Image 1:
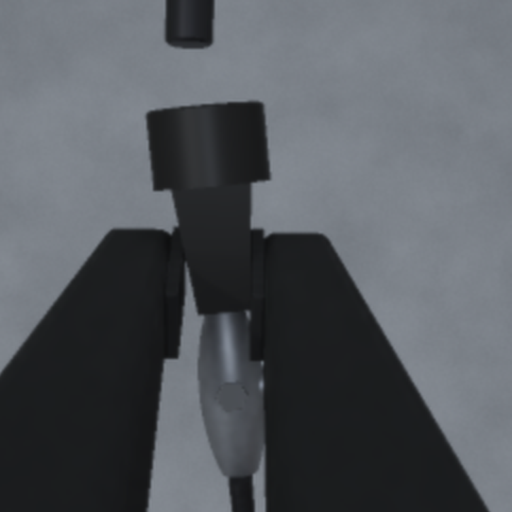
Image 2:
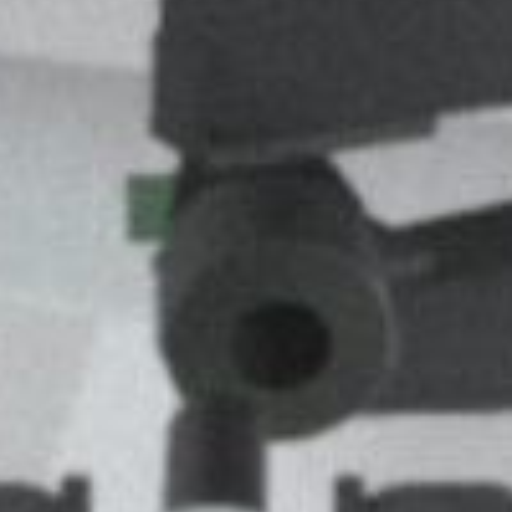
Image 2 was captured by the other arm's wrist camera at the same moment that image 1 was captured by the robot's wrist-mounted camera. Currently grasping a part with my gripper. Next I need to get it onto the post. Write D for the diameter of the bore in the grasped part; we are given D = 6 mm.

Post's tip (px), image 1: [189, 45]
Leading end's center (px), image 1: [204, 107]
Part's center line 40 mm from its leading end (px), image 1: [238, 448]
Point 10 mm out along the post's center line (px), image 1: [187, 130]
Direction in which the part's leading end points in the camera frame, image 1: [-0.09, -0.99, -0.12]
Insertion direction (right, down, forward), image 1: [0.03, -1.00, -0.02]
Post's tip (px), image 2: [217, 435]
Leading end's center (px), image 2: [280, 346]
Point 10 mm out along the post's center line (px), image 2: [219, 364]
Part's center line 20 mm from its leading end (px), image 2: [251, 192]
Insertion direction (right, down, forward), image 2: [0.00, 0.48, -0.88]
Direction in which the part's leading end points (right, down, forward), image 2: [0.09, 0.57, -0.81]
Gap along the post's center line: 7.6 mm
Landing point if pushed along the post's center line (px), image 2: [281, 400]
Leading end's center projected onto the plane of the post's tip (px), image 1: [206, 39]

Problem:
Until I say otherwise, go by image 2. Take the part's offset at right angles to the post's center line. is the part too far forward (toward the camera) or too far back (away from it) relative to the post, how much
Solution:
too far forward, 2.1 mm

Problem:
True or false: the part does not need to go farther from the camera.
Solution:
False

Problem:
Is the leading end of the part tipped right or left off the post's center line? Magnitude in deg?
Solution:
Right, 5°

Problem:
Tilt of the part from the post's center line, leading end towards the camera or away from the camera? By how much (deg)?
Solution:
Away, 7°

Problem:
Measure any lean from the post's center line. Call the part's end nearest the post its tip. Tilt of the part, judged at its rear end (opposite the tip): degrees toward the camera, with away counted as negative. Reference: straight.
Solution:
7°
